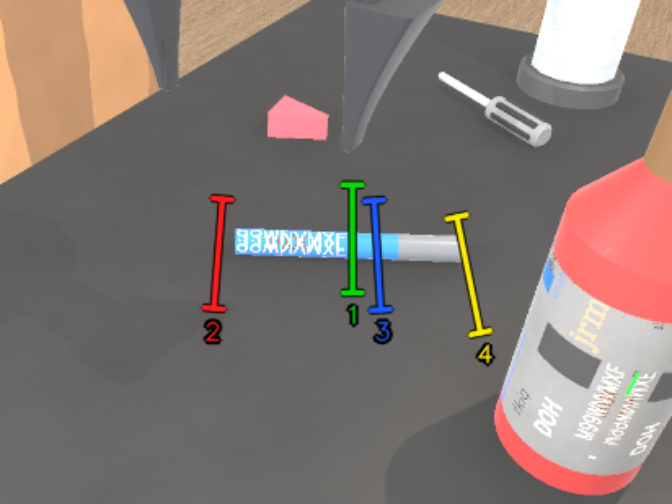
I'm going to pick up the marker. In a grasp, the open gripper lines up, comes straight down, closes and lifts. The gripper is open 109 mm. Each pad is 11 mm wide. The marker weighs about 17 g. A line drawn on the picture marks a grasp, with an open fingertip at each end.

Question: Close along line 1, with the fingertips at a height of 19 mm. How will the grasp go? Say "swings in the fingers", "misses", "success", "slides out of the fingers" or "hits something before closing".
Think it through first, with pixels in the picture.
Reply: Open fingertips: [352, 292] and [352, 184]
Way in: clear.
Between the pads: nothing. They close 3 mm short of it.
Answer: misses
